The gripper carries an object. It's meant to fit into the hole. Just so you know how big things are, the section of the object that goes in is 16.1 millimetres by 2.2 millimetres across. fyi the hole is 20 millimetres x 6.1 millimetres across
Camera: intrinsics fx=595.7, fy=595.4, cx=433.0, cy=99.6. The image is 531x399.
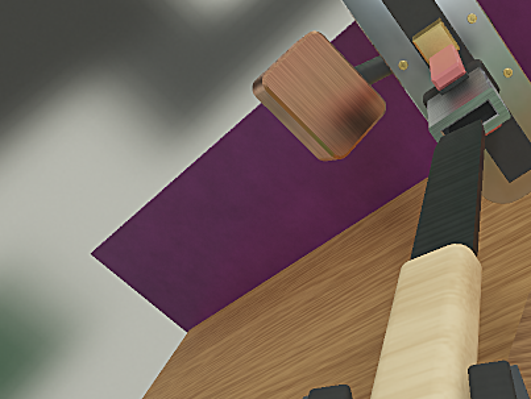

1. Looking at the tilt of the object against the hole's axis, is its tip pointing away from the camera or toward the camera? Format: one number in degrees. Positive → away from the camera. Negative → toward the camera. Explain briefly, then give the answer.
Tip at (461, 129)
50 mm back along its center line: (447, 228)
If it were straight, that would be at (477, 194)
The difference has a component of 27.0 px away from the camera
At about 4.02 px/mm, that's 27.0 / 4.02 = 6.7 mm
Its rear end leans asin(6.7 / 50) = 8° that way, so its tip points toward the camera
So: -8
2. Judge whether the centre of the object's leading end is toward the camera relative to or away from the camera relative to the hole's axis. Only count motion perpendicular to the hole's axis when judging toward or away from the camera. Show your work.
Tip at (461, 129), hole at (469, 122)
Gap along the axis ≈ 31.0 mm
Pushed straight in, it lands at (455, 104)
Its miss has a component of 21.9 px toward the camera
Scale that way ≈ 2.67 px/mm
Offset = 21.9 / 2.67 = 8.2 mm
So: toward
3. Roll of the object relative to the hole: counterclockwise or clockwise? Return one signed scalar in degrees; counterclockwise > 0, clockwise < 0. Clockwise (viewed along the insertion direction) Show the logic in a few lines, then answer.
Across its tip, its midline runs from (441, 138) to (481, 120)
Matched to the hole, that would run from (442, 139) to (480, 118)
So it's rolled about 5° clockwise
So: -5
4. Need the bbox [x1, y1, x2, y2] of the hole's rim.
[442, 100, 497, 144]
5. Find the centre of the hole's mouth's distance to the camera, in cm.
21.6 cm
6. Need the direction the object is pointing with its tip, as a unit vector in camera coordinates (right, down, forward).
[0.11, -0.41, 0.90]
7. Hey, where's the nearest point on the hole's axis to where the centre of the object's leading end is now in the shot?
(478, 151)
